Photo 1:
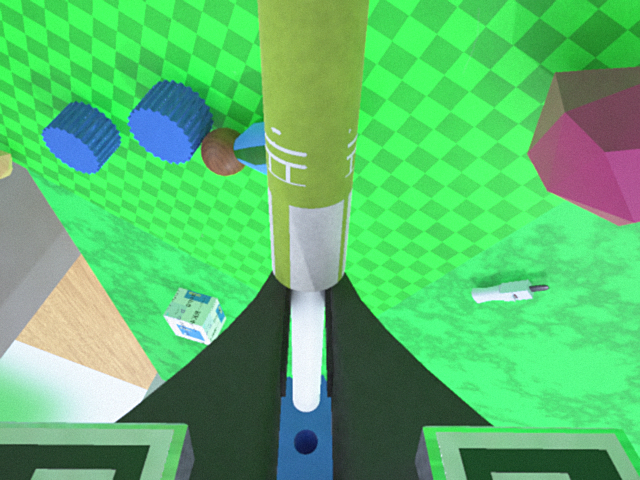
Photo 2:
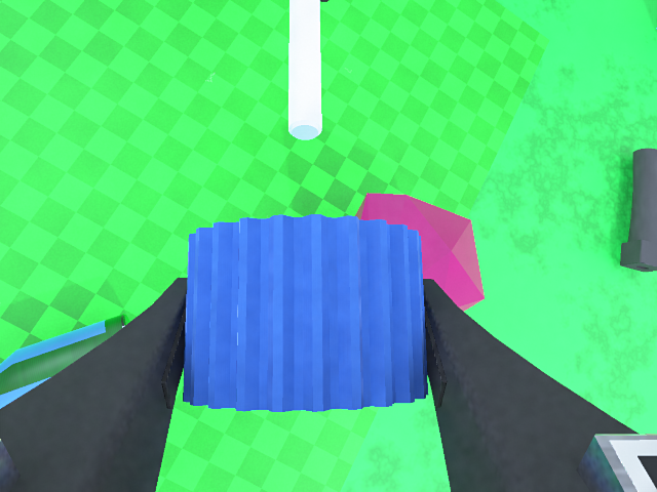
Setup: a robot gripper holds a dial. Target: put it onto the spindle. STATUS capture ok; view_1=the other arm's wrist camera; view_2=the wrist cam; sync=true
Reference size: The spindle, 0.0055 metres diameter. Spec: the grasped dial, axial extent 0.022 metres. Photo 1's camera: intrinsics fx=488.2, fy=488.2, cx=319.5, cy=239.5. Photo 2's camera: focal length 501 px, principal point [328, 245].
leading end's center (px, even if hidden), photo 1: [305, 441]
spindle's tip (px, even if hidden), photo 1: [306, 400]
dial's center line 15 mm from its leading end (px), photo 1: [311, 458]
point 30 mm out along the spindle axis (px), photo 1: [305, 461]
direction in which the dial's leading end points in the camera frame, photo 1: [-0.07, -0.62, -0.78]
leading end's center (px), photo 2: [305, 241]
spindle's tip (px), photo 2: [305, 132]
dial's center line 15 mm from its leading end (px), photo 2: [306, 342]
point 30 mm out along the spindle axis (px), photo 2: [305, 311]
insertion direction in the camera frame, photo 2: [-0.02, -0.94, 0.35]
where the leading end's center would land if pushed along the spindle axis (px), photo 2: [305, 132]
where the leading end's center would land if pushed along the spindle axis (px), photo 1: [306, 400]
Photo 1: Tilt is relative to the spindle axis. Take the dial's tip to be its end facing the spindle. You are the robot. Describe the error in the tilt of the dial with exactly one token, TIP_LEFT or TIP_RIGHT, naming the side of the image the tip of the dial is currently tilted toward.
TIP_LEFT
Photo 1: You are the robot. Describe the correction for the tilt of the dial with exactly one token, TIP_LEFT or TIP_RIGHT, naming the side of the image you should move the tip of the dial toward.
TIP_RIGHT
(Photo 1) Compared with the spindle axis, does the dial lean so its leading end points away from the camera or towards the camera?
towards
